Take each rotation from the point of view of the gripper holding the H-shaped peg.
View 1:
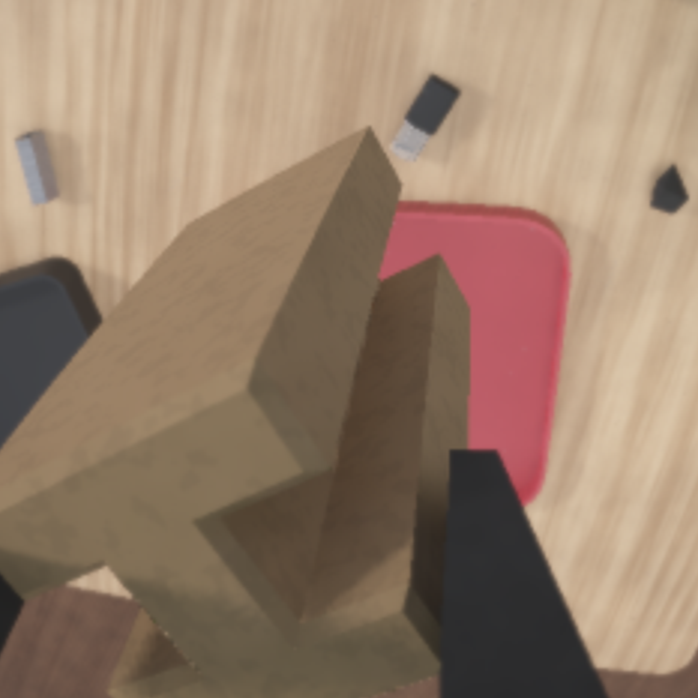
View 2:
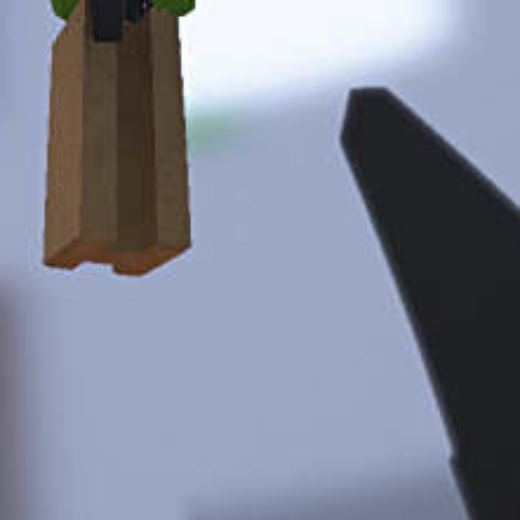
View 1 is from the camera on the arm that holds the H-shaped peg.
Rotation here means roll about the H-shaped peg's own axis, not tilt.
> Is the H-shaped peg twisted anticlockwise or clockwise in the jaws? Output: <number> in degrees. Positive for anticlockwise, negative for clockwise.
+27
